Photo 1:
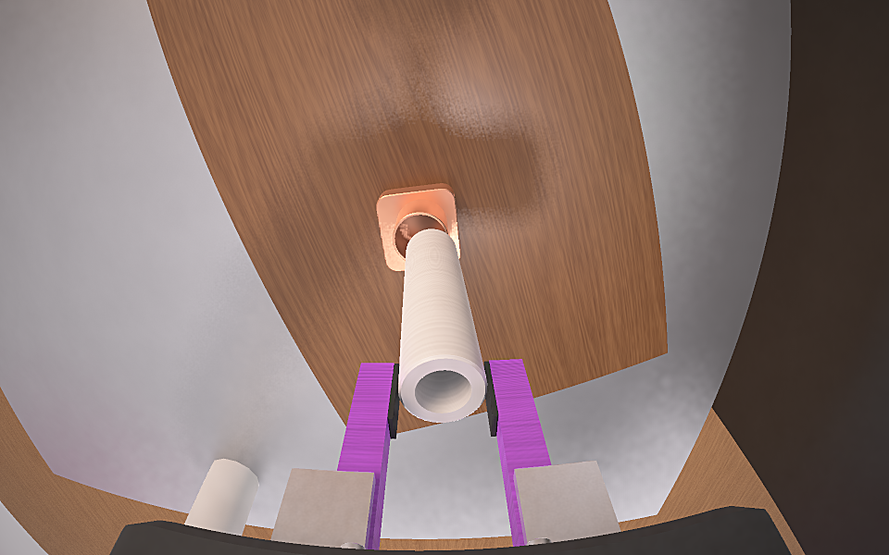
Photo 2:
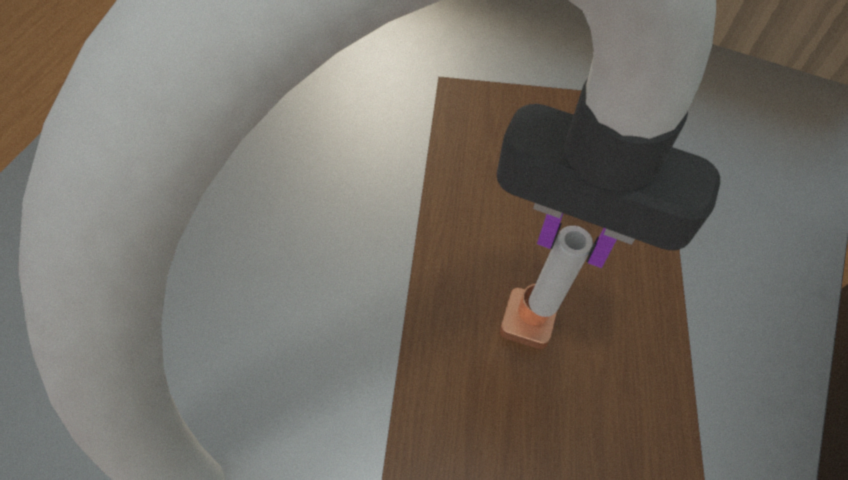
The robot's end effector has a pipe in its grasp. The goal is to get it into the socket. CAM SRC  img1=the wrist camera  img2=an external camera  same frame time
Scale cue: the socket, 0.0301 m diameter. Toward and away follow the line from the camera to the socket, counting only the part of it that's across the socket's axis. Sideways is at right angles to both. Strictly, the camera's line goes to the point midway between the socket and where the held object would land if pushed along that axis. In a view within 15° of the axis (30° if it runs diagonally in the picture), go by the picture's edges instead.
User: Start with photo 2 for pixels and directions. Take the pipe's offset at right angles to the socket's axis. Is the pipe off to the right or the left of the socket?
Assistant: It's off to the right.
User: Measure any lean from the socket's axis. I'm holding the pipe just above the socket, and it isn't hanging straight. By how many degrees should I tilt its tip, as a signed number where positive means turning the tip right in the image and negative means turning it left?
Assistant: 2.1°
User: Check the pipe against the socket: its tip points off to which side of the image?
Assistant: Left
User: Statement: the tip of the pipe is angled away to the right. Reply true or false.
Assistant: false
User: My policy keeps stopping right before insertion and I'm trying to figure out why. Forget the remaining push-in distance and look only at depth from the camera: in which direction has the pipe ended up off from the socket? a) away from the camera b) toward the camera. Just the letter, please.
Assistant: b
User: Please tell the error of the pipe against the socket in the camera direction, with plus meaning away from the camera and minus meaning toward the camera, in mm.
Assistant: -6.2 mm
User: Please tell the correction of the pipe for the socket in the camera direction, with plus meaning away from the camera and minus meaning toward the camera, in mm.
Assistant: +6.2 mm
